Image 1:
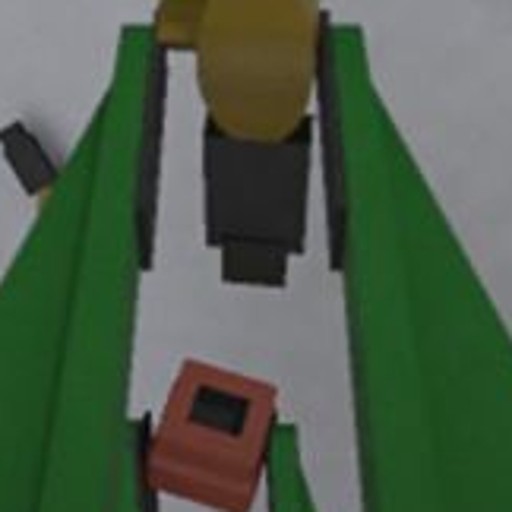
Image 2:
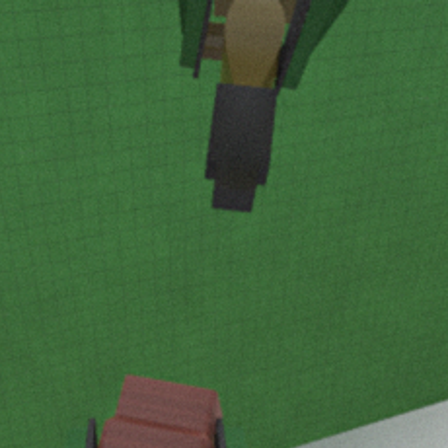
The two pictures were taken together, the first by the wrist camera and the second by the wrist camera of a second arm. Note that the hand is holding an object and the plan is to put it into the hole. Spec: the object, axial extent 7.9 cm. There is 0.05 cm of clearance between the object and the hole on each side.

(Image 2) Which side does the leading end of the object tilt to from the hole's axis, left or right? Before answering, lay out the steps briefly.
Leading end at (232, 200)
50 mm back along its center line: (252, 40)
If it were straight, that would be at (278, 27)
The difference has a component of 21.7 px left
At about 3.96 px/mm, that's 21.7 / 3.96 = 5.5 mm
Its tail end leans asin(5.5 / 50) = 6° that way, so its leading end points right
=> Right
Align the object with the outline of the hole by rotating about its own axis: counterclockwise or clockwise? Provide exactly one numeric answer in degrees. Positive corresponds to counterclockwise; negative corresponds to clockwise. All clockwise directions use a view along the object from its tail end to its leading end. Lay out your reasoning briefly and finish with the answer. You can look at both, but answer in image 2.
Across its leading end, its midline runs from (212, 198) to (252, 202)
Matched to the hole, that would run from (212, 200) to (253, 200)
So it's rolled about 9° counterclockwise
=> -9
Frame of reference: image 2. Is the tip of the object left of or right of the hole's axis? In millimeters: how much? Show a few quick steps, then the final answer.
Leading end at (232, 200), hole at (175, 396)
Gap along the axis ≈ 50.1 mm
Pushed straight in, it lands at (181, 399)
Its miss has a component of 5.5 px right
Scale that way ≈ 4.61 px/mm
Offset = 5.5 / 4.61 = 1.2 mm
=> Right, 1.2 mm
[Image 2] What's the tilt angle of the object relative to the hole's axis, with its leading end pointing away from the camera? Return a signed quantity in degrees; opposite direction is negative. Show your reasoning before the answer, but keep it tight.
Leading end at (232, 200)
50 mm back along its center line: (252, 40)
If it were straight, that would be at (278, 27)
The difference has a component of 16.9 px away from the camera
At about 3.51 px/mm, that's 16.9 / 3.51 = 4.8 mm
Its tail end leans asin(4.8 / 50) = 6° that way, so its leading end points toward the camera
=> -6
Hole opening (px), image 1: (219, 410)
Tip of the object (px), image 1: (256, 268)
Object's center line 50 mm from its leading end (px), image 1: (260, 18)
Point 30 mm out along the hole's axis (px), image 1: (235, 334)
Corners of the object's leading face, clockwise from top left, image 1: (229, 248), (287, 253), (283, 288), (223, 283)
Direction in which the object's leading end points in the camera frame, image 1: [0.00, 0.74, 0.68]
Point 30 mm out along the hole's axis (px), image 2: (208, 273)
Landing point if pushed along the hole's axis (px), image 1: (225, 407)
